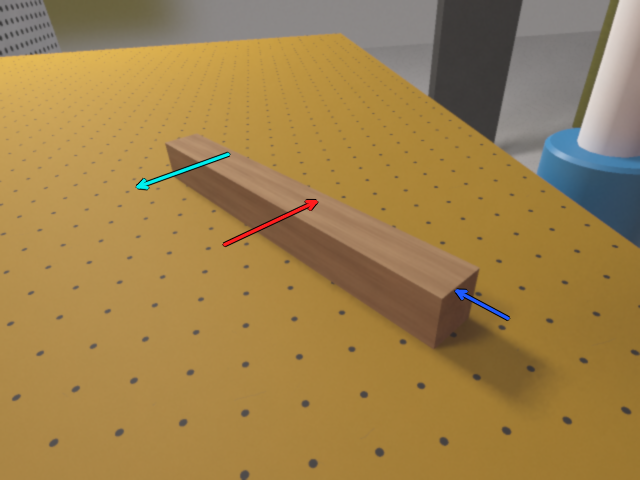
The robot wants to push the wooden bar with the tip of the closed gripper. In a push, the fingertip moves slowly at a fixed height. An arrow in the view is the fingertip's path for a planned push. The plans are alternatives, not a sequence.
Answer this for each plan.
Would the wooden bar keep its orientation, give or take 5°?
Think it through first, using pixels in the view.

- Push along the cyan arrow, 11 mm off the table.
Center of mass: (278, 208)
Path: (228, 154) to (138, 186)
Looking along the push, its line passes 114 mm right of the center of mass.
Pushing on the right turns it counterclockwise.
Answer: No

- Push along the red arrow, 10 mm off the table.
Center of mass: (278, 208)
Path: (224, 244) to (315, 201)
Looking along the push, its line passes 5 mm right of the center of mass.
Pushing on the right turns it counterclockwise.
Answer: No
